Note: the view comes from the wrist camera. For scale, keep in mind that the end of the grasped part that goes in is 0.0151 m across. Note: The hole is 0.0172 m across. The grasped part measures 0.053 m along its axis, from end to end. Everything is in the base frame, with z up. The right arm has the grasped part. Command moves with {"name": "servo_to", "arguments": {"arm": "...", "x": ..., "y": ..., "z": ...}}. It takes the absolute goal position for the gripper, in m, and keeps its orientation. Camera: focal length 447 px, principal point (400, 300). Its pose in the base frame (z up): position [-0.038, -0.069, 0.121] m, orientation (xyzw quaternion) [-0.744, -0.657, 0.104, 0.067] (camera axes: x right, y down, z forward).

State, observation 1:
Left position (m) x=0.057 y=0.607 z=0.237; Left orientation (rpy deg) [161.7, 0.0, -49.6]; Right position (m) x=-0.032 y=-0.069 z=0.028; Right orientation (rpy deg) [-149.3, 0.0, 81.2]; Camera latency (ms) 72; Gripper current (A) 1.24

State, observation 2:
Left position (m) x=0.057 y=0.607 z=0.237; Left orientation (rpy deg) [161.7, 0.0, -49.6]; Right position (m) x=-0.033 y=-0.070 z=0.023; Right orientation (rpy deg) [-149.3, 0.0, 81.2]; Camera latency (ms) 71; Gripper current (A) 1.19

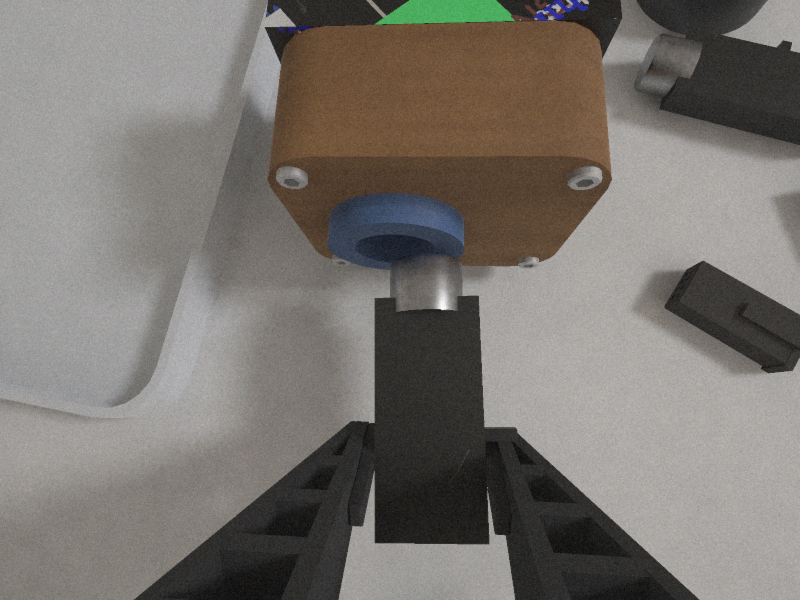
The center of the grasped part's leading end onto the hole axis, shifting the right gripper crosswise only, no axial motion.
{"name": "servo_to", "arguments": {"arm": "right", "x": -0.034, "y": -0.076, "z": 0.025}}
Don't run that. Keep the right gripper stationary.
{"name": "servo_to", "arguments": {"arm": "right", "x": -0.033, "y": -0.070, "z": 0.023}}
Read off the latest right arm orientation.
[-149.3, 0.0, 81.2]
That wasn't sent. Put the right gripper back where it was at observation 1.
{"name": "servo_to", "arguments": {"arm": "right", "x": -0.032, "y": -0.069, "z": 0.028}}
